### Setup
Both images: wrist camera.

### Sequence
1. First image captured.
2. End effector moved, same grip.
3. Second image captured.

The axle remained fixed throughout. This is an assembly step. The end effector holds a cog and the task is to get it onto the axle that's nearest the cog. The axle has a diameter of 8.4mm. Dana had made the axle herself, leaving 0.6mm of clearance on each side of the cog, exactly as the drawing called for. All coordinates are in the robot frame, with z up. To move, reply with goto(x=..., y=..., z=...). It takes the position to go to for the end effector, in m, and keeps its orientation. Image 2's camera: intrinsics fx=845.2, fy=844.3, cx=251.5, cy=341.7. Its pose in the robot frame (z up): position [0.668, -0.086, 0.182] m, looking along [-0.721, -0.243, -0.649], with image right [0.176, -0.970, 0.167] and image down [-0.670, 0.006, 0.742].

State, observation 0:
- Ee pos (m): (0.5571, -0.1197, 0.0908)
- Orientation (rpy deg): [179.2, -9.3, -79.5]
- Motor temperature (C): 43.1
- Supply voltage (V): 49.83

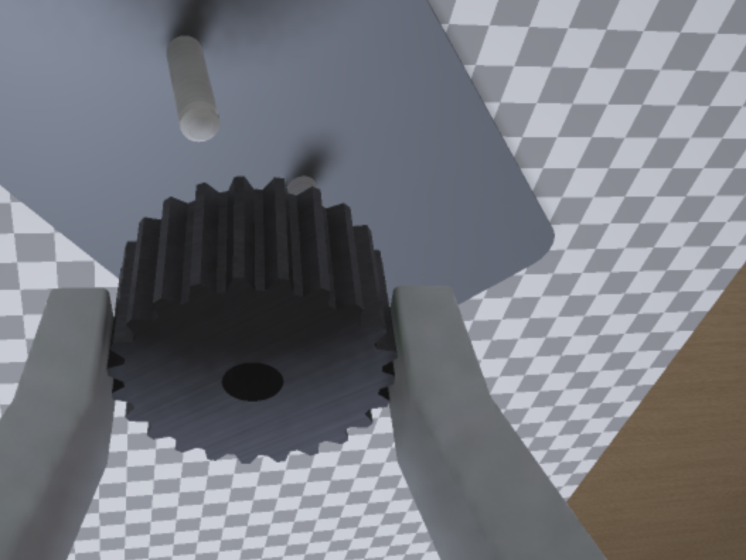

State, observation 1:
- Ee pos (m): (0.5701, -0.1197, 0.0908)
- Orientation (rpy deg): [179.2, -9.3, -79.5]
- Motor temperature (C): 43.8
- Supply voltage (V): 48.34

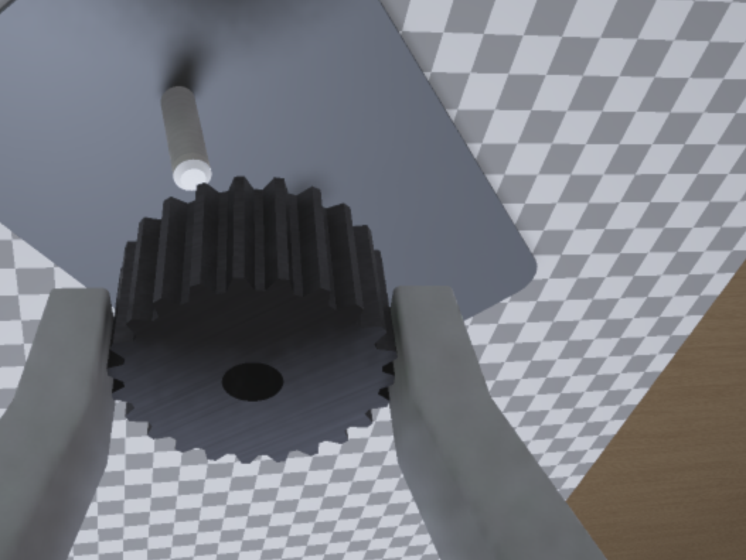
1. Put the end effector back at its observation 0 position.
goto(x=0.5571, y=-0.1197, z=0.0908)
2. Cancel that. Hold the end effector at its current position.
goto(x=0.5701, y=-0.1197, z=0.0908)
